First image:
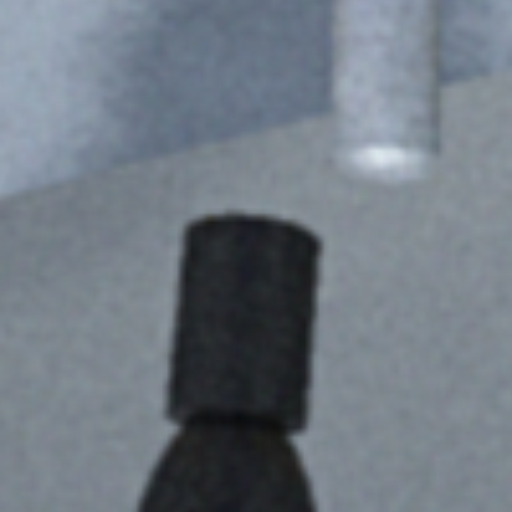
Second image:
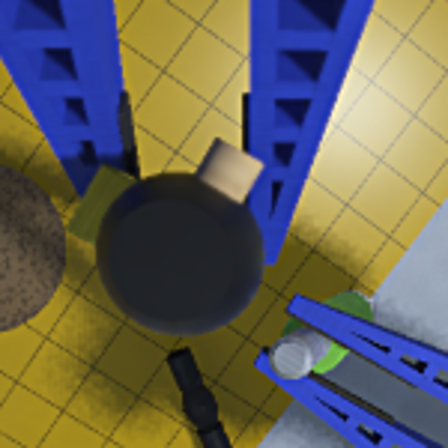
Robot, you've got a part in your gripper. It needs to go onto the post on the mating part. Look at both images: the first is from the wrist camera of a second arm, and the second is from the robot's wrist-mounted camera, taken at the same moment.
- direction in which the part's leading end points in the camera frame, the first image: [0.04, -0.92, 0.39]
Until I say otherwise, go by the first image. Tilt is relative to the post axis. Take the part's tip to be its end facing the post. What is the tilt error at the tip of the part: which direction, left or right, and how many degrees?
Right, 3°
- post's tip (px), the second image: [289, 358]
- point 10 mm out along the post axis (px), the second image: [282, 364]
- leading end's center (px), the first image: [252, 235]
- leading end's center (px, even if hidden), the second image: [213, 228]
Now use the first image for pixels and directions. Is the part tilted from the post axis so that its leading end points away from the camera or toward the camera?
away
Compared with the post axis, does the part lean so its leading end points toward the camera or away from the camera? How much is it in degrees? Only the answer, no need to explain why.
away, 10 deg
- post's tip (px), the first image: [385, 173]
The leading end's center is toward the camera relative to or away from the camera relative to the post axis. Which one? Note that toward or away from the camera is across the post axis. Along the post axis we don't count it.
away
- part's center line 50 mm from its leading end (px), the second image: [198, 239]
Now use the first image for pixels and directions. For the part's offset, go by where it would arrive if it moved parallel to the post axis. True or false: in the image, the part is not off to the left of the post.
False
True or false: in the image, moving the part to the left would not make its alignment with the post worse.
False
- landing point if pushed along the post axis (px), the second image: [215, 228]
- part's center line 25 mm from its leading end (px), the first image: [231, 472]
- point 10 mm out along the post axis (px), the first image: [383, 287]
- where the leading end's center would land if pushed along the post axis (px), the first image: [253, 222]
